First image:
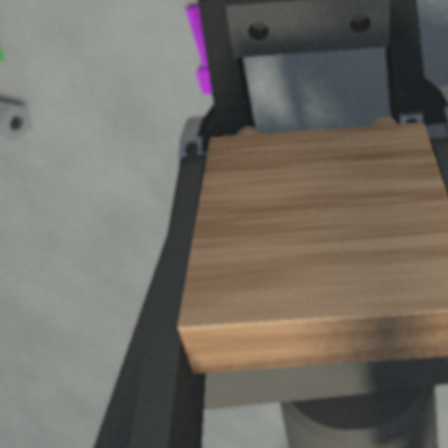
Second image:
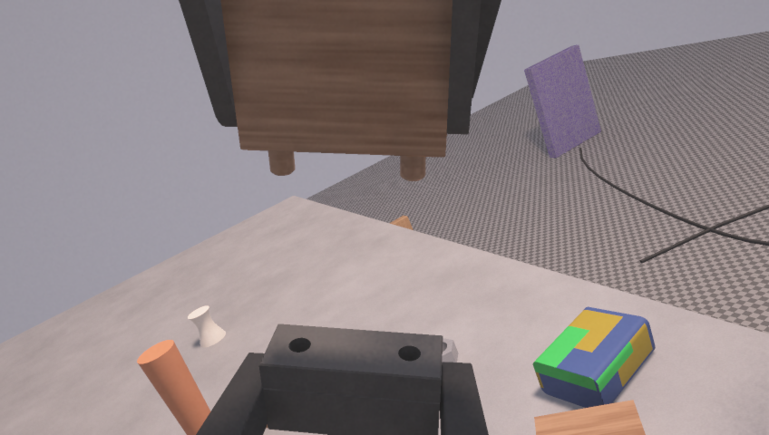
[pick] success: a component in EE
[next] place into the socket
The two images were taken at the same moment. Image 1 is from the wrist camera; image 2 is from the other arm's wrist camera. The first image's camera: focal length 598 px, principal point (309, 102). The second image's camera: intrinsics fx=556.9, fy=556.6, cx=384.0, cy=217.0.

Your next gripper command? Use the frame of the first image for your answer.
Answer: It's lined up and straight, so slide it straight in.
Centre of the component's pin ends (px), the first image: (316, 130)
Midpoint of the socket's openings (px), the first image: (309, 27)
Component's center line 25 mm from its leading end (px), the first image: (322, 210)
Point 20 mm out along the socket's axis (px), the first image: (311, 61)
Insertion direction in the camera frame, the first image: [-0.03, -0.56, 0.83]
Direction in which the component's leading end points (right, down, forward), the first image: [-0.03, -0.56, 0.83]
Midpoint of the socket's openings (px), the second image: (354, 349)
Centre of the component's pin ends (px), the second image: (347, 174)
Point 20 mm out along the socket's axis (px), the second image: (351, 286)
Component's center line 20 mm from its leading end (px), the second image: (343, 86)
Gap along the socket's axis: 50.5 mm
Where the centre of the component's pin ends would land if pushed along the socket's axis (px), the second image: (354, 349)
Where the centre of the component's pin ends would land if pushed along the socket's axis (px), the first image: (309, 27)
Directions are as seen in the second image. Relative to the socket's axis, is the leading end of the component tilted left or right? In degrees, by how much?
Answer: 0.0°
